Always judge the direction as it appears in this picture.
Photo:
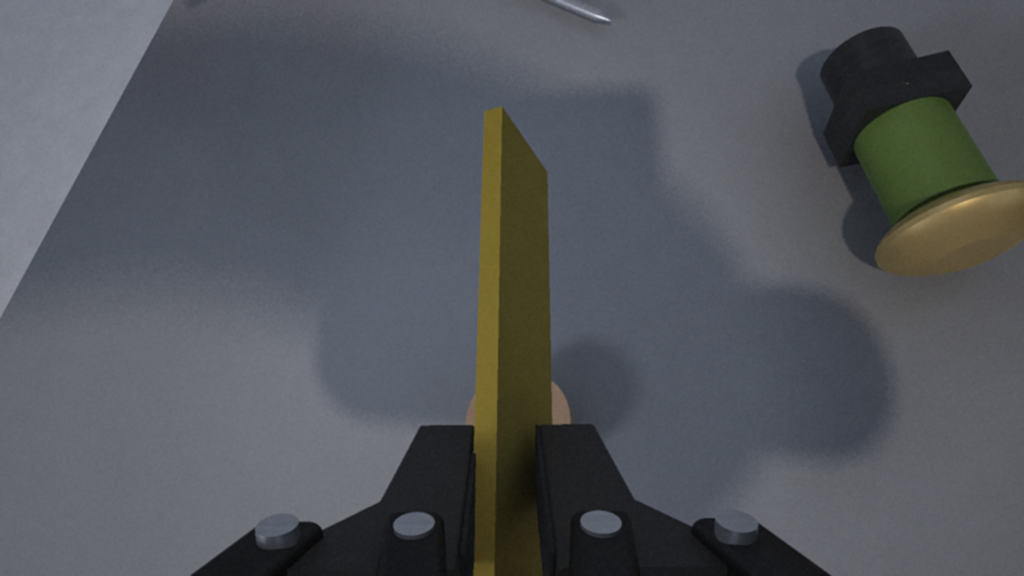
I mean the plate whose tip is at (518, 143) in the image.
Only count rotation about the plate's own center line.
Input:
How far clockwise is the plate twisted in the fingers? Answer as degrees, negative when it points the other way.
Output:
-24
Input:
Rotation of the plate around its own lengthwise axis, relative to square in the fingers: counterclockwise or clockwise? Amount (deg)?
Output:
Counterclockwise, 24°
